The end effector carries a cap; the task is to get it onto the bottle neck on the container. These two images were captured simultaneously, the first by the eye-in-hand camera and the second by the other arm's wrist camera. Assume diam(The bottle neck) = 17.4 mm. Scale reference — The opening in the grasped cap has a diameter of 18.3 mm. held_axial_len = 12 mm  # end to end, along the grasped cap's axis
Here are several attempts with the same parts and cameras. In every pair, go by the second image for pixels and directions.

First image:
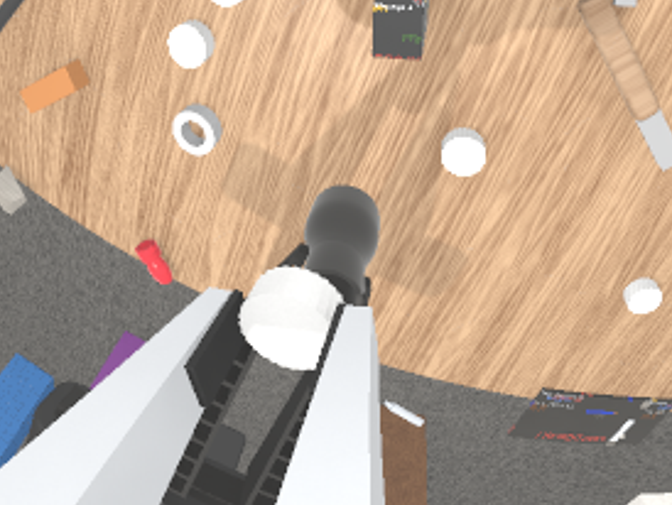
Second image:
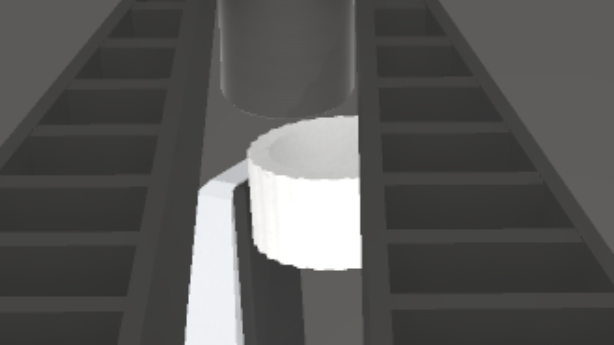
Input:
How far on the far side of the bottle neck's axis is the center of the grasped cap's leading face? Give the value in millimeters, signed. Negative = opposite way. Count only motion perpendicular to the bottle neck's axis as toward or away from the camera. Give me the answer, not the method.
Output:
-2
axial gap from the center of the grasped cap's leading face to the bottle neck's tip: 8 mm

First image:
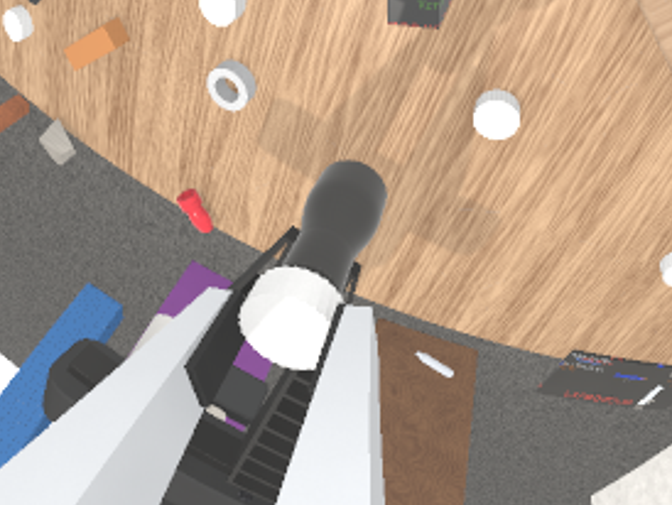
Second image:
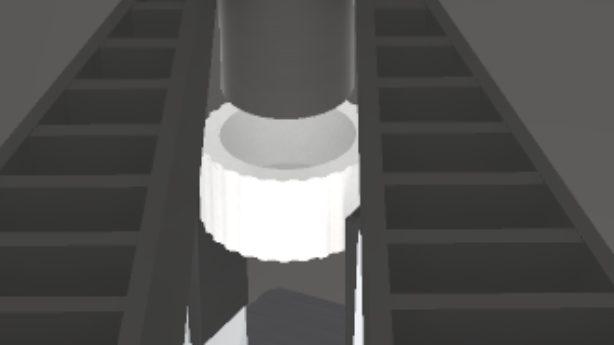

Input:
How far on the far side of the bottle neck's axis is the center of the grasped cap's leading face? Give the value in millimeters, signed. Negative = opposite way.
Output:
0
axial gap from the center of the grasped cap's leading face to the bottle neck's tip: 7 mm

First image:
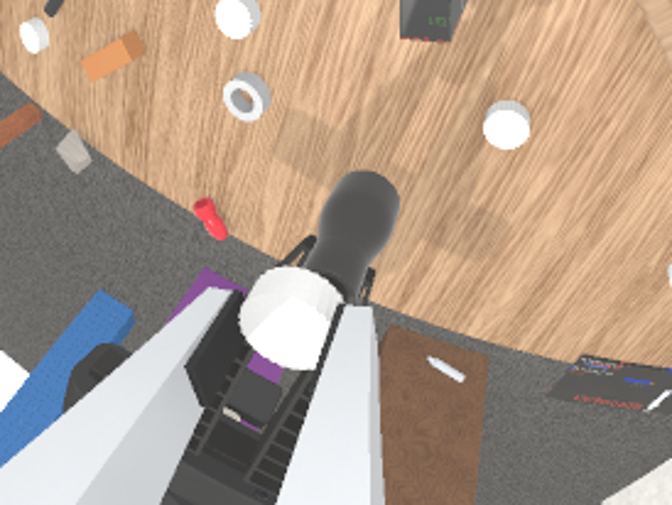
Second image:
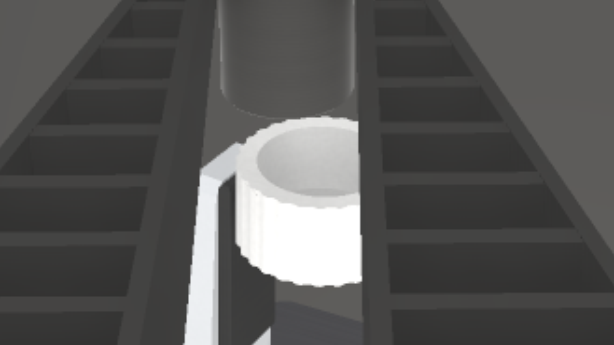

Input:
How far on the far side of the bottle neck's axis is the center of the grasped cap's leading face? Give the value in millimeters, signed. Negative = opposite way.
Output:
4
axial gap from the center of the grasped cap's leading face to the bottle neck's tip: 13 mm

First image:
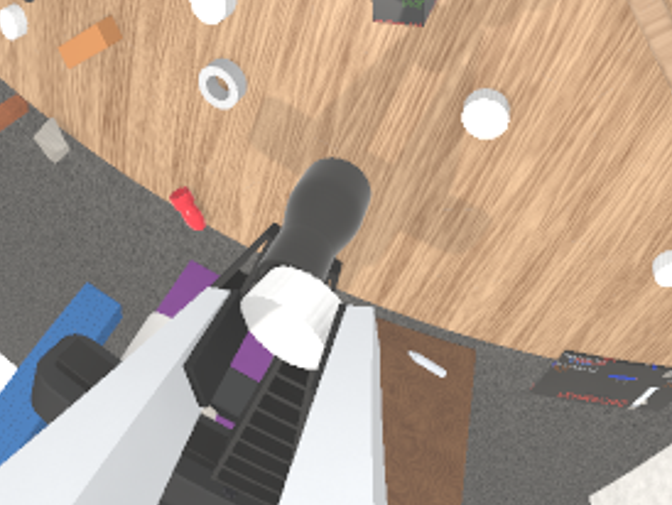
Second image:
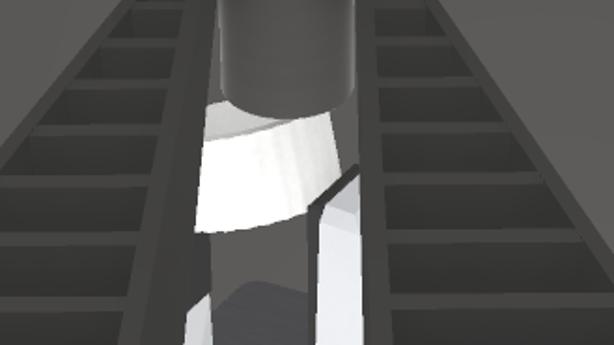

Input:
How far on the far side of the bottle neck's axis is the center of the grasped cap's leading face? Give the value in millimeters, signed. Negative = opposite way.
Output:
4
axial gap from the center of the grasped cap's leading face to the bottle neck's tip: 7 mm

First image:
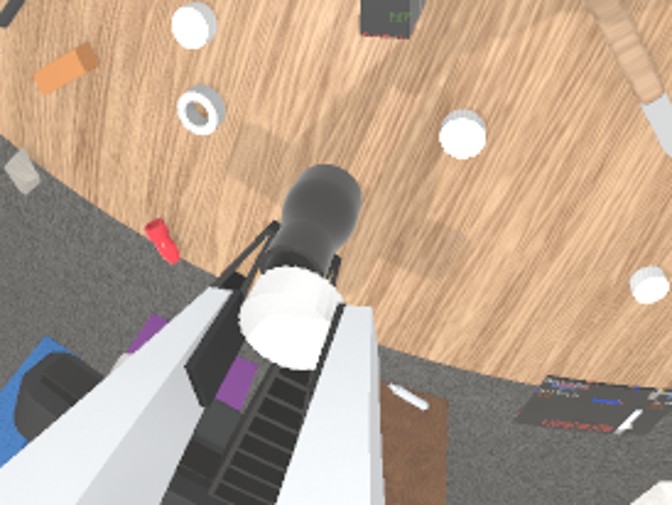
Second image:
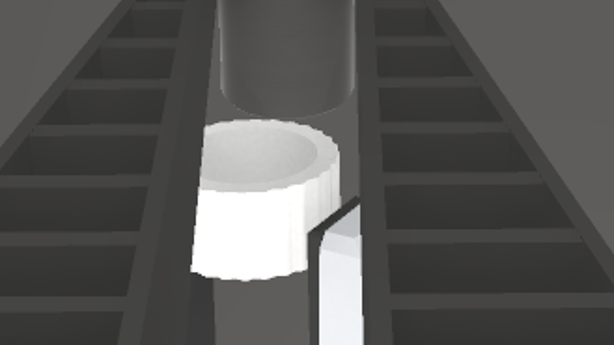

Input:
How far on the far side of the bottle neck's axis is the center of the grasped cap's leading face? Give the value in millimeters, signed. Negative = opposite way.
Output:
-1
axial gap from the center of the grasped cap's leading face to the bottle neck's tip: 9 mm

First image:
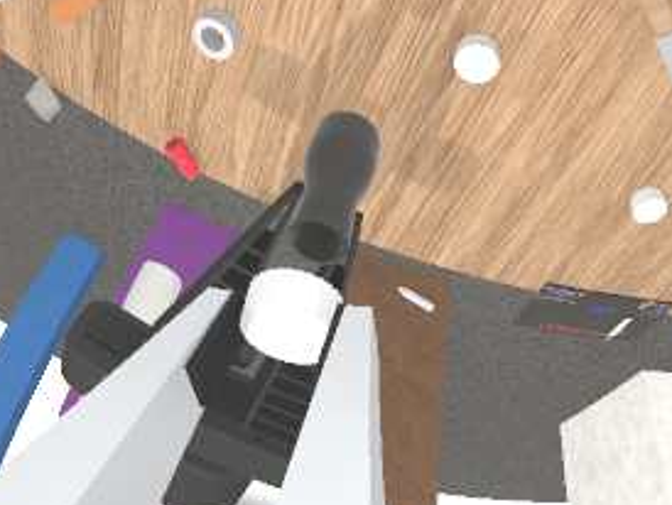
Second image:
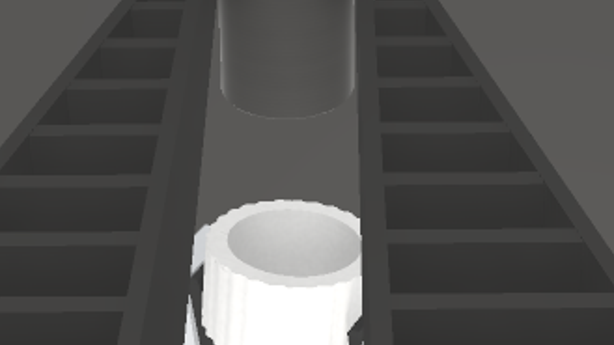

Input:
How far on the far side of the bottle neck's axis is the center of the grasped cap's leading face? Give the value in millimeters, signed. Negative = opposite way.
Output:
-3
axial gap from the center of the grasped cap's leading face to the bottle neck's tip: 22 mm
